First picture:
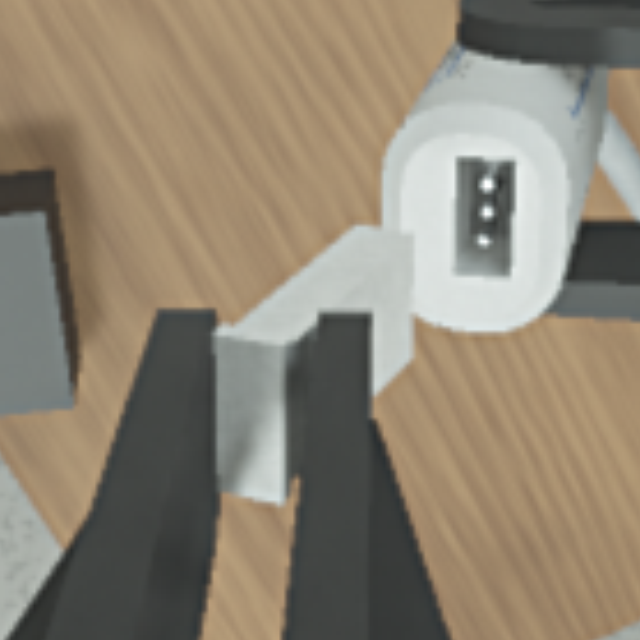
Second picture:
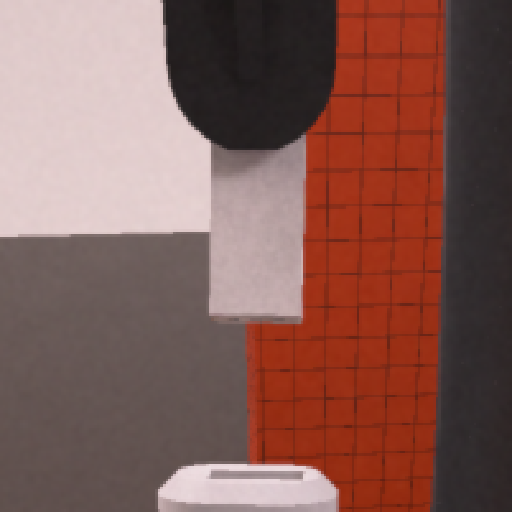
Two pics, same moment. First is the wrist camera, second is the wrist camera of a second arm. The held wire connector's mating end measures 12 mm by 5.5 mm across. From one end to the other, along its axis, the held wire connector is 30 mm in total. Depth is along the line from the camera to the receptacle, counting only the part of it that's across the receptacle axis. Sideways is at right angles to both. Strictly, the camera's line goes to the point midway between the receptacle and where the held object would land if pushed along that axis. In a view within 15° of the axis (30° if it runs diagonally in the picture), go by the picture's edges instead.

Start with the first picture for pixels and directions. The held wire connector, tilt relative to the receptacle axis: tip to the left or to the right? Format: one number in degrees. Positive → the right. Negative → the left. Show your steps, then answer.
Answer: Tip at (385, 290)
20 mm back along its center line: (297, 372)
If it were straight, that would be at (339, 380)
The difference has a component of 41.4 px to the left
At about 12.26 px/mm, that's 41.4 / 12.26 = 3.4 mm
Its tail end leans asin(3.4 / 20) = 10° that way, so its tip points to the right
So: 10
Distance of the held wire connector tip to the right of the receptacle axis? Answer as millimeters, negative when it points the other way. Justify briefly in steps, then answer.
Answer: Tip at (385, 290), receptacle at (484, 218)
Gap along the axis ≈ 19.8 mm
Pushed straight in, it lands at (422, 217)
Its miss has a component of 55.6 px to the left
Scale that way ≈ 10.12 px/mm
Offset = 55.6 / 10.12 = 5.5 mm
So: -5.5
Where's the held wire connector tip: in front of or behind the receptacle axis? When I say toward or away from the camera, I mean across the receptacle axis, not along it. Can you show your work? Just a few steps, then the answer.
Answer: The first picture: tip at (385, 290), receptacle at (484, 218)
The second picture: tip at (256, 319), receptacle at (256, 475)
Let g be the gap along the axis, d the offset away from the first picture's camera, and s the offset to the right in the first picture
s ≈ -5.5 mm
In the first picture it looks 9.5 mm out along the axis: 0.36 g + 0.93 d + 0.04 s = 9.5
In the second picture it looks 20.6 mm out along the axis: 0.98 g + 0.08 d - 0.16 s = 20.6
Solving: g = 19.9 mm, d = 2.7 mm
So: behind
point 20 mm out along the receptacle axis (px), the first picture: (452, 292)
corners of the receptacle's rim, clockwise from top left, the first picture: (455, 155), (516, 160), (511, 279), (452, 274)
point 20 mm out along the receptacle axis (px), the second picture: (256, 320)
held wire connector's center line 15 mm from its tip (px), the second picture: (258, 204)
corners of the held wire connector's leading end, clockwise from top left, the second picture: (209, 315), (300, 318), (301, 323), (213, 321)
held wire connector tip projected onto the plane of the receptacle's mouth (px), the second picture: (256, 467)
